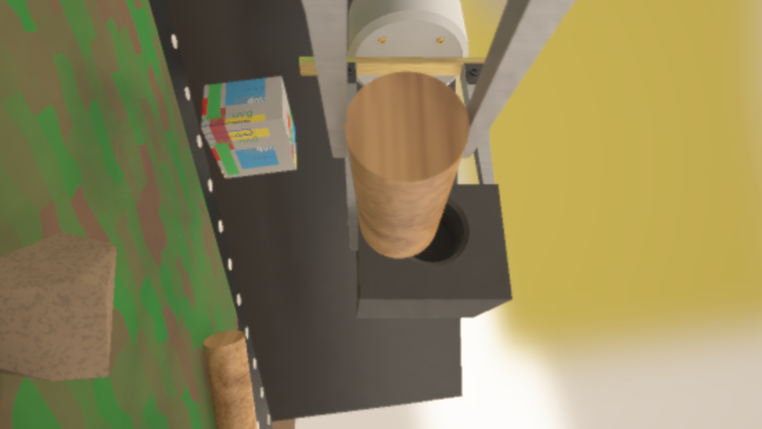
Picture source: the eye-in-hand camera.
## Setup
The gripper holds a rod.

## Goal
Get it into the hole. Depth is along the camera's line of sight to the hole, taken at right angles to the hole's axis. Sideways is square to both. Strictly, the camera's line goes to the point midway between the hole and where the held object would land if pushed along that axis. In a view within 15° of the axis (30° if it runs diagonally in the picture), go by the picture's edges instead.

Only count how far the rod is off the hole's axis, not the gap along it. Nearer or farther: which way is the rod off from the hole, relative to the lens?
Nearer

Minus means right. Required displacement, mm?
-13.6 mm

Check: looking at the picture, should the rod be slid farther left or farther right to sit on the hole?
Farther right

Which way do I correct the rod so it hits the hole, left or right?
right

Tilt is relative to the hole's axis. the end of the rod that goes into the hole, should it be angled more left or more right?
left

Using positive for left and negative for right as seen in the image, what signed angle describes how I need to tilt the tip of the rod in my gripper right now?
3°

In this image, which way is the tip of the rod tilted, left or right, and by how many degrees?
Right, 3 degrees

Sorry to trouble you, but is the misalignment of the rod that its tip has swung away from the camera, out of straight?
Yes

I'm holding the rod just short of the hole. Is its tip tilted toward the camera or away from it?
Away from the camera.
